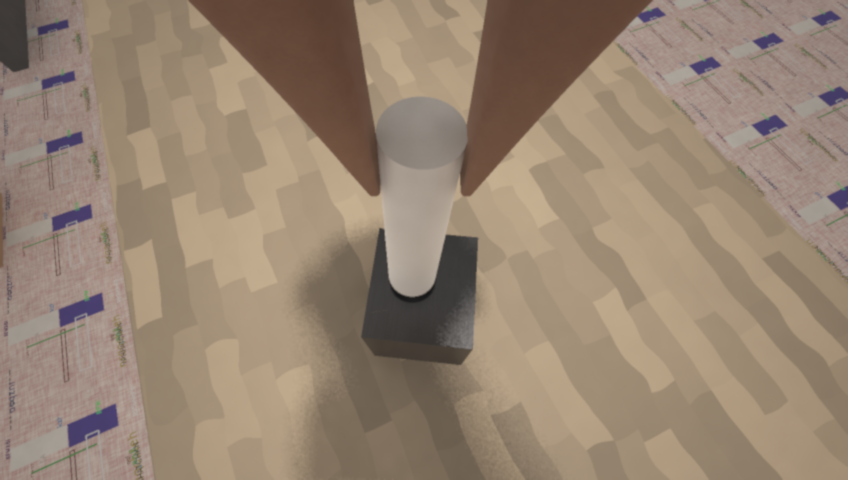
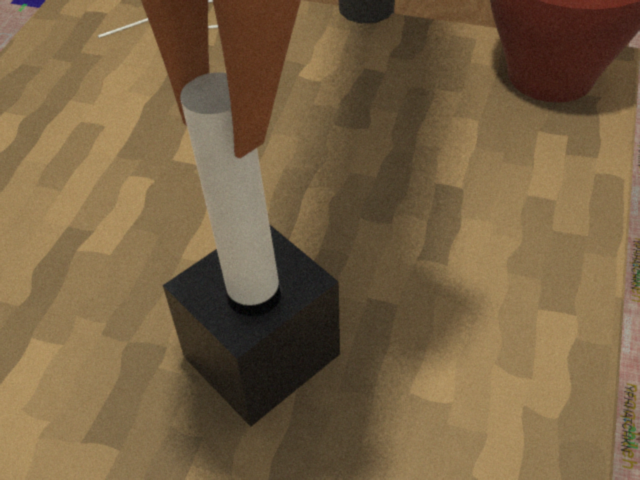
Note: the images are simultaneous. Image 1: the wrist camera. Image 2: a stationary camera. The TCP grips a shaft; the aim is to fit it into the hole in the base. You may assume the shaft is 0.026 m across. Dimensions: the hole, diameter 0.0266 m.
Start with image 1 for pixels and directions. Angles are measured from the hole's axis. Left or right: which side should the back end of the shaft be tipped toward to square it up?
Left
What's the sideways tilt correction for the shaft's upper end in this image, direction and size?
Left, 2°
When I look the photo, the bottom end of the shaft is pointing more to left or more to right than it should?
left
